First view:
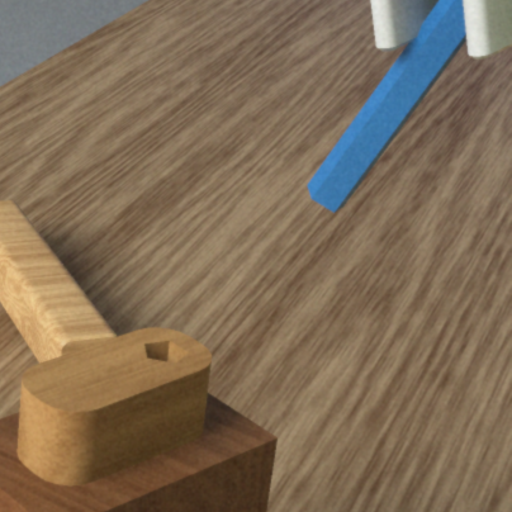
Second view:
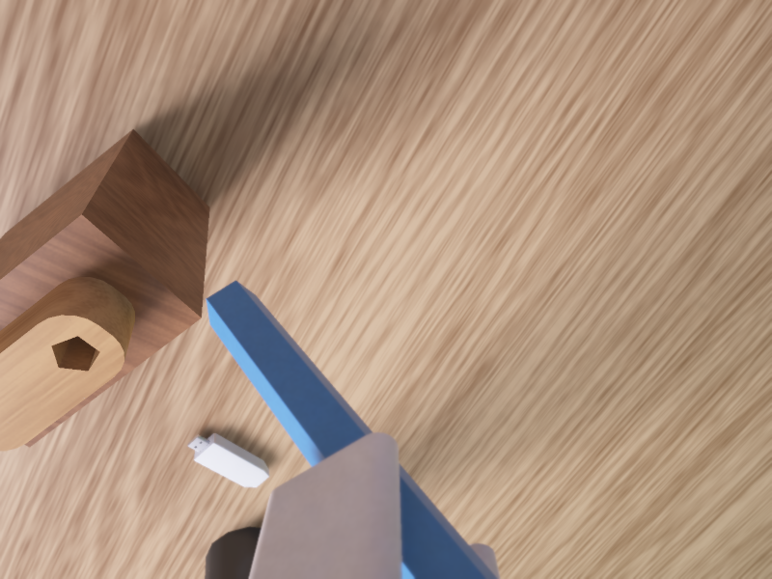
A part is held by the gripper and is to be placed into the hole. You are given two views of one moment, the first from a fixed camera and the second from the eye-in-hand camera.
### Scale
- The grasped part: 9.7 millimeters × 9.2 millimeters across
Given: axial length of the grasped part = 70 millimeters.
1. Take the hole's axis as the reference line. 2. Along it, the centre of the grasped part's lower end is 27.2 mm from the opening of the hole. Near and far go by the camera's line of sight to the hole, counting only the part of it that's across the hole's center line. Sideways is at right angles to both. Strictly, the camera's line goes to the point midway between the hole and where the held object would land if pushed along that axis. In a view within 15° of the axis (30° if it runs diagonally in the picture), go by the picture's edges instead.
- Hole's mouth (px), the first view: (164, 351)
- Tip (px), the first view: (324, 198)
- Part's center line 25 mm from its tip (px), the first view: (386, 112)
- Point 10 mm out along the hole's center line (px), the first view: (169, 311)
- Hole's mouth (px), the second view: (75, 354)
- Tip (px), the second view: (230, 304)
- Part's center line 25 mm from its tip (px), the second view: (299, 392)
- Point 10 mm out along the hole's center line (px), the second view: (64, 381)
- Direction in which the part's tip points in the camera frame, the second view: [-0.60, -0.52, 0.61]
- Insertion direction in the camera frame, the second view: [-0.24, -0.49, 0.84]
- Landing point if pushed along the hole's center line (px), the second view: (229, 242)
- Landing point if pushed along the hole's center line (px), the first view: (308, 303)

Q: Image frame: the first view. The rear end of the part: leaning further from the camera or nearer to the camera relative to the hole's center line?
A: Nearer

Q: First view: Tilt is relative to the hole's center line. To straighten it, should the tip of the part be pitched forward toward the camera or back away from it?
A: The tip should be pitched forward toward the camera.

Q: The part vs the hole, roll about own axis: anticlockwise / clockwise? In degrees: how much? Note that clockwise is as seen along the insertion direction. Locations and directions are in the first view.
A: 1.0° anticlockwise

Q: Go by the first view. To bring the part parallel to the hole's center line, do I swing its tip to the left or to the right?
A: Right

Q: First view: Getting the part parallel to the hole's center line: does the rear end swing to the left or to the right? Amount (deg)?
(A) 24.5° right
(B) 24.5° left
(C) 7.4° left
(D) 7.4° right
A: B

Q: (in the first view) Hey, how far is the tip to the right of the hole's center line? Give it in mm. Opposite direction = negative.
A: 30.5

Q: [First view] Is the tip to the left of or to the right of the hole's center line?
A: Right

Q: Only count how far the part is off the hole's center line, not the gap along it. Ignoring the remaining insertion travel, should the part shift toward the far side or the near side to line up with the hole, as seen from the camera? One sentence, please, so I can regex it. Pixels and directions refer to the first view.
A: It should shift toward the near side.

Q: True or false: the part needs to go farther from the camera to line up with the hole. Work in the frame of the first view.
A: False

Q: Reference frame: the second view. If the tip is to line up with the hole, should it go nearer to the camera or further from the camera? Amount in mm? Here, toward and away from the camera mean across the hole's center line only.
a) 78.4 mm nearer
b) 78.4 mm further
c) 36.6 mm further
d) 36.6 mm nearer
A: c

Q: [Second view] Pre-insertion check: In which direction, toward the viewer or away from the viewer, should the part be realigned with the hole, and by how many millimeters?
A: Away from the viewer, 36.6 mm
